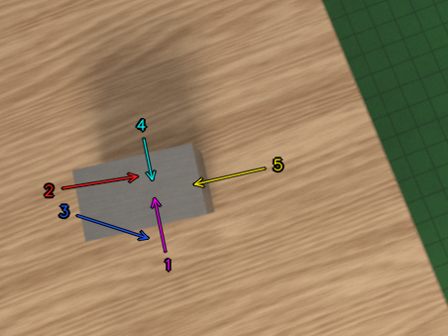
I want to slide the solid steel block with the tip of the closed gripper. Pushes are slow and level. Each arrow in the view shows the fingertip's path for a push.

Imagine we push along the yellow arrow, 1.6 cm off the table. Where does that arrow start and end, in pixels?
From (264, 168) to (194, 184)

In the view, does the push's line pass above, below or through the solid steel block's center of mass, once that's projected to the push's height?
Through it

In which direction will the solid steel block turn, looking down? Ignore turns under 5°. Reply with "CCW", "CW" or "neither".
neither
